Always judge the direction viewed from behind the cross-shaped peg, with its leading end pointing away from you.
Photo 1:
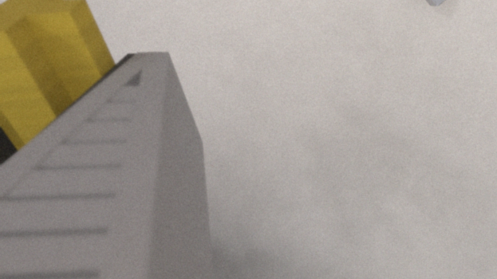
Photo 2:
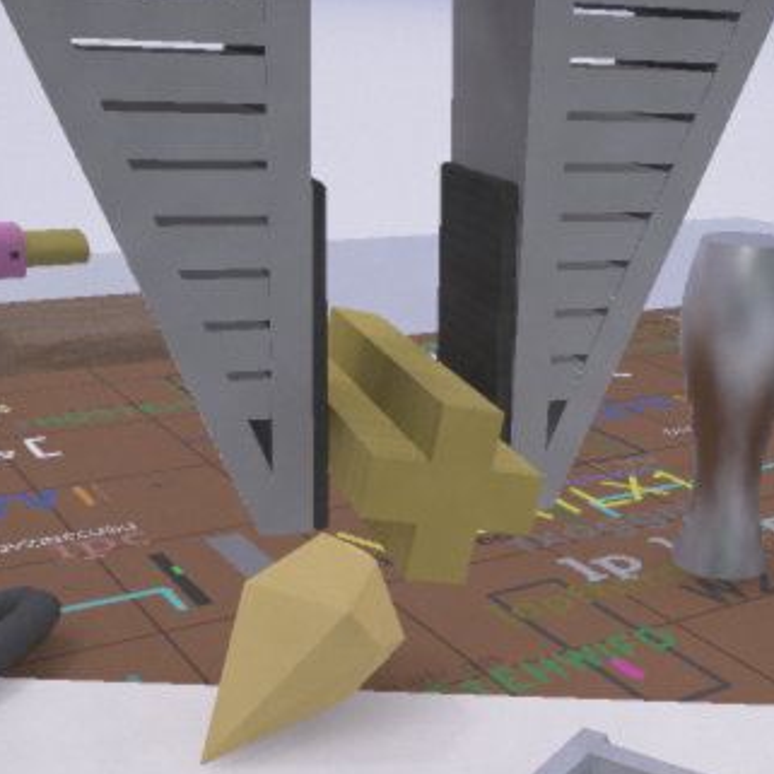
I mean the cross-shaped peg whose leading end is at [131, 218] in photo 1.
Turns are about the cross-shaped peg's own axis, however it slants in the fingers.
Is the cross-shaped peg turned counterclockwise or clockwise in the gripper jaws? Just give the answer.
Counterclockwise
